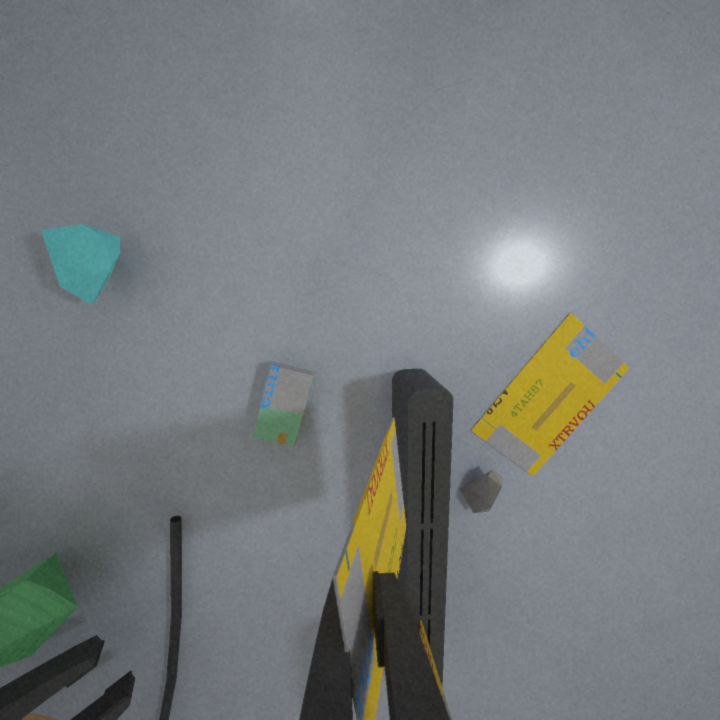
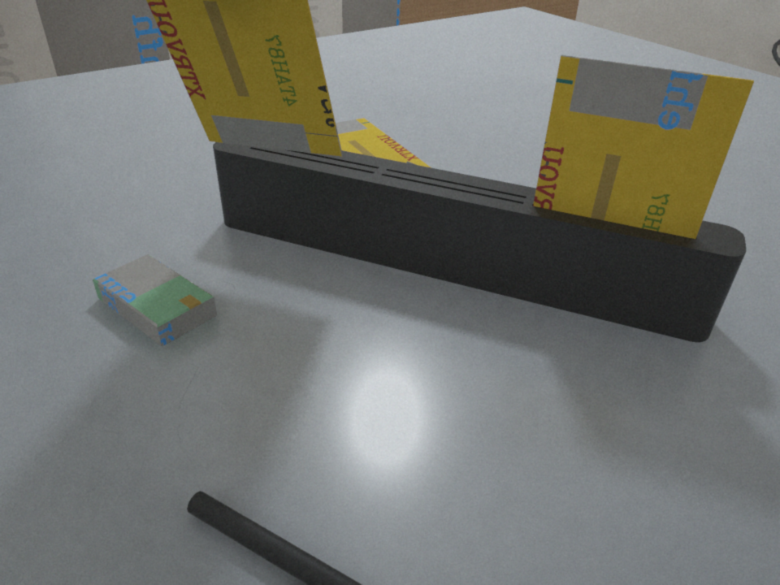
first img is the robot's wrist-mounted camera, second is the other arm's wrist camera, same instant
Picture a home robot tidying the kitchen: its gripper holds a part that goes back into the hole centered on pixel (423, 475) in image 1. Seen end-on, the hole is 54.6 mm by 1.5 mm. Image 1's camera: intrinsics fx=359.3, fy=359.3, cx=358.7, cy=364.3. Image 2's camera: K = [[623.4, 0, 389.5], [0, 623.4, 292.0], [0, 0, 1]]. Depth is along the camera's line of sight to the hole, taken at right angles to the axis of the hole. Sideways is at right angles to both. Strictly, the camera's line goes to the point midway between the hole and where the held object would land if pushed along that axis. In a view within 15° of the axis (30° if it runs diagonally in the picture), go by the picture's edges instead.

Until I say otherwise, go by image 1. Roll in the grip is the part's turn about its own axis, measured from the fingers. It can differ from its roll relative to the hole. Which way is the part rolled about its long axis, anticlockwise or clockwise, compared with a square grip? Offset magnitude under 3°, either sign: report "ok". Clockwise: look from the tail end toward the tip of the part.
Anticlockwise
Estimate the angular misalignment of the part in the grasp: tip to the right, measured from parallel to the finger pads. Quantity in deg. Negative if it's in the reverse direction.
15.8
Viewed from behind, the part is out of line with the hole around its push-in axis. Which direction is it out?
Counterclockwise
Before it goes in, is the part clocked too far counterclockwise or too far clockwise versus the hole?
counterclockwise
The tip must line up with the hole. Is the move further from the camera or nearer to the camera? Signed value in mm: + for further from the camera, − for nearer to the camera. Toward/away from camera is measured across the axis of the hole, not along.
12.2
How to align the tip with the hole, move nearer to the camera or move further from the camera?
Further
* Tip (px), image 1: (399, 473)
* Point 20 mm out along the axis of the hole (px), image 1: (436, 500)
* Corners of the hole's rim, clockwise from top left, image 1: (422, 424), (425, 423), (424, 522), (421, 522)
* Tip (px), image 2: (274, 148)
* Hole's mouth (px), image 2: (310, 159)
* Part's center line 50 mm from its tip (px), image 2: (232, 25)
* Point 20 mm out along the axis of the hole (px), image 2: (307, 110)
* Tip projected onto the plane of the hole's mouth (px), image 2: (276, 170)
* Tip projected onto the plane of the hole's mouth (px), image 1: (395, 463)
